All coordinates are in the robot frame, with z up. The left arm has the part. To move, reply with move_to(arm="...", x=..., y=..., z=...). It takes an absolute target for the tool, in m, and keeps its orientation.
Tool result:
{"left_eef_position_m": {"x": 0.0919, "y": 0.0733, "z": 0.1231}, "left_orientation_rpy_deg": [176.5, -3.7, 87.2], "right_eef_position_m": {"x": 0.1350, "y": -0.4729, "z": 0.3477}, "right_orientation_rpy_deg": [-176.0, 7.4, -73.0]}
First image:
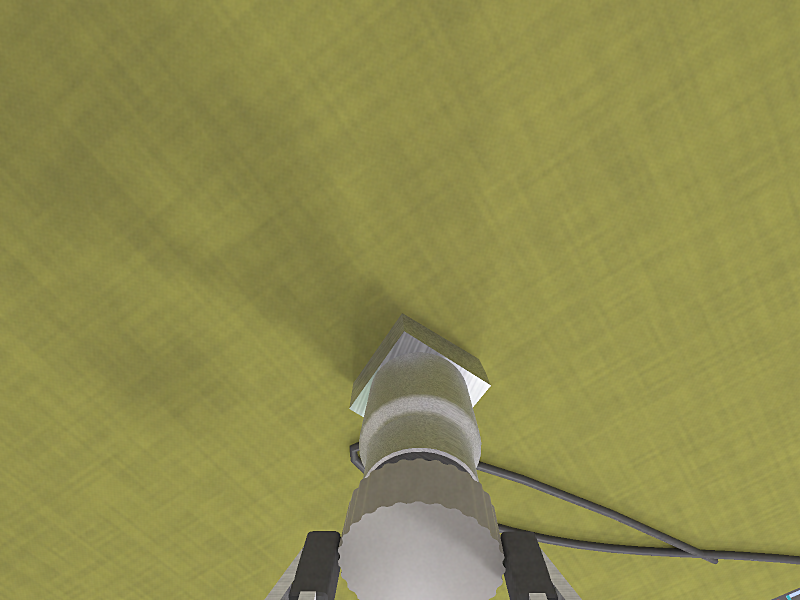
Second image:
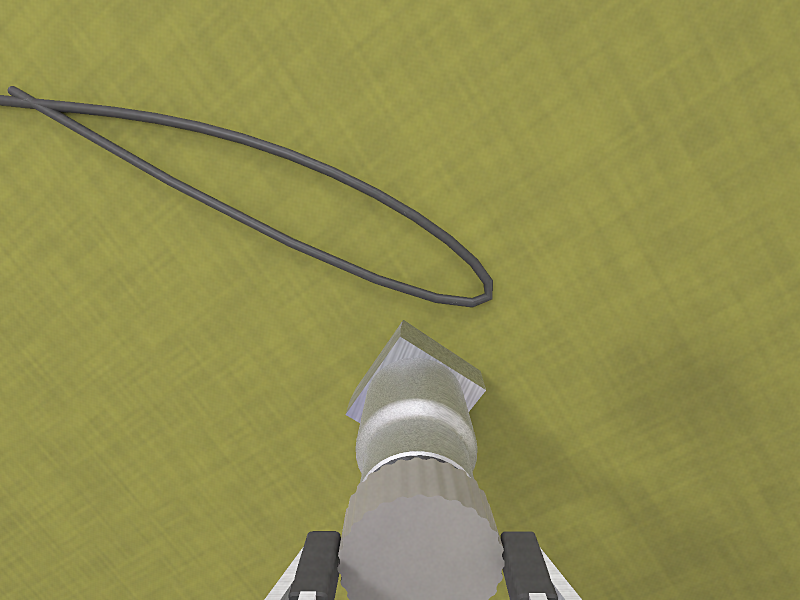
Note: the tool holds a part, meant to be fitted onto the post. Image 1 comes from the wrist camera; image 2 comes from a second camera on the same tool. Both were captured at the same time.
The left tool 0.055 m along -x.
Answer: move_to(arm="left", x=0.0369, y=0.0733, z=0.1231)

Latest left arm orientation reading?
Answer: [176.5, -3.7, 87.2]
